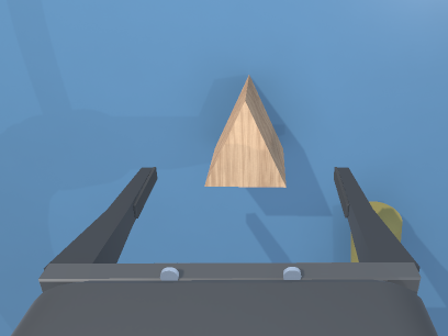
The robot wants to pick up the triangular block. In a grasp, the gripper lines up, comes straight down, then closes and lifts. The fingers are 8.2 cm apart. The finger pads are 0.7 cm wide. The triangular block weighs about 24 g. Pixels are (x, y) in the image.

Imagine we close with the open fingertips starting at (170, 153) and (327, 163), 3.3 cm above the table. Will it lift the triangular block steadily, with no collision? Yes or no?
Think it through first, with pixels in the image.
Way in: clear.
The fingers overlap it by 0.5 cm from their tips.
Width at the pads: 3.2 cm
Once gripped, the pads press on it about 25° from head-on.
Weight: about 24 g
Center of mass: (247, 140), 0.2 cm horizontally from the middle of where it's gripped
The pads can hold that.
Answer: Yes
